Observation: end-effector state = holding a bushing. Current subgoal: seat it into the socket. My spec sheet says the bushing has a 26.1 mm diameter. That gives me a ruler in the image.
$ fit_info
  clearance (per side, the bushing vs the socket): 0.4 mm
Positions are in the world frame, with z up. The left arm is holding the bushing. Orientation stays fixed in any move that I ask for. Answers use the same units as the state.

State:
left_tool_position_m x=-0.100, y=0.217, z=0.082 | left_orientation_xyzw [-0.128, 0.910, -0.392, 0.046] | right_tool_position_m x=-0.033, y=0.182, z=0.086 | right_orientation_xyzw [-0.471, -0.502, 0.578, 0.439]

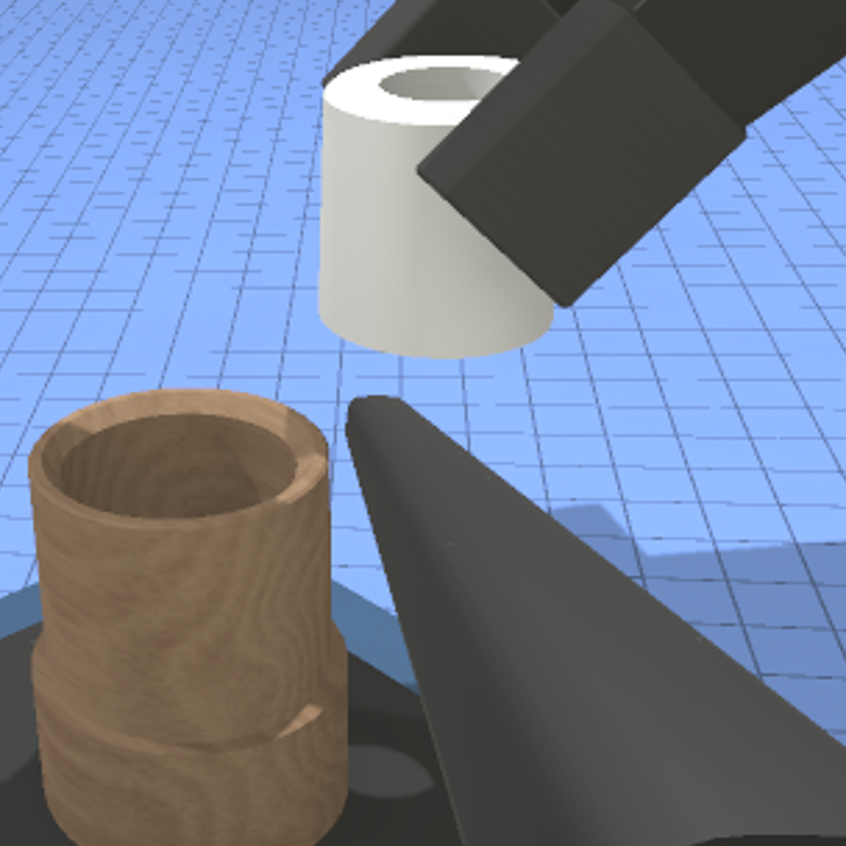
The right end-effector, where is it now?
x=-0.033, y=0.182, z=0.086

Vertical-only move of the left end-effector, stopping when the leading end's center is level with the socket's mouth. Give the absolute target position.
x=-0.100, y=0.217, z=0.072

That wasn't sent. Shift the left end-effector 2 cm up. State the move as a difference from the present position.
x=0.000, y=0.000, z=0.020
